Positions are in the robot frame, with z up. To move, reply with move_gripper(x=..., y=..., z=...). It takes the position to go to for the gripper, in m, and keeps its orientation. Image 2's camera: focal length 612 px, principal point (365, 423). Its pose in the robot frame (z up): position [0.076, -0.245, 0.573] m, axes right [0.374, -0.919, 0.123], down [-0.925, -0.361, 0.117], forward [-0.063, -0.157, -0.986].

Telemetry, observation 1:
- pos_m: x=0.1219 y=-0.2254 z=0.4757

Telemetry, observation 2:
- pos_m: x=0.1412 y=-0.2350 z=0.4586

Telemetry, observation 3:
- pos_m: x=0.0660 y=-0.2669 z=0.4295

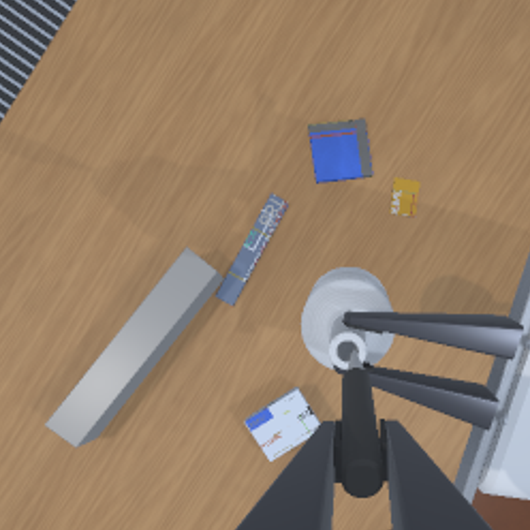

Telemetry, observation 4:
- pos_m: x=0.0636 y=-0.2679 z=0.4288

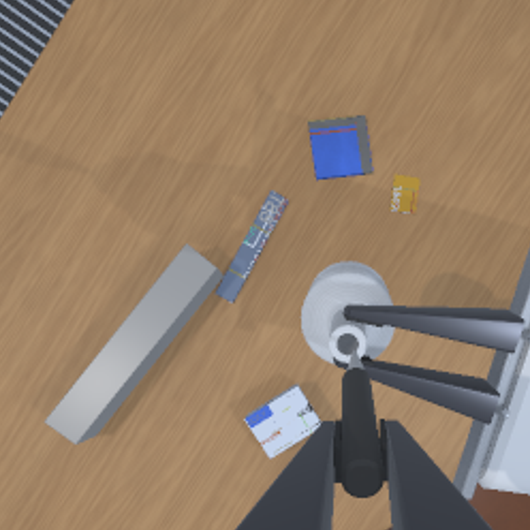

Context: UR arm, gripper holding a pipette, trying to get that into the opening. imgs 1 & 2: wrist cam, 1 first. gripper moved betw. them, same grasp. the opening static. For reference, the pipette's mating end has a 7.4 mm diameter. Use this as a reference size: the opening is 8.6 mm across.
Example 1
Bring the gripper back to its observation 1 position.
move_gripper(x=0.1219, y=-0.2254, z=0.4757)

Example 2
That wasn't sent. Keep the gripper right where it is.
move_gripper(x=0.0636, y=-0.2679, z=0.4288)
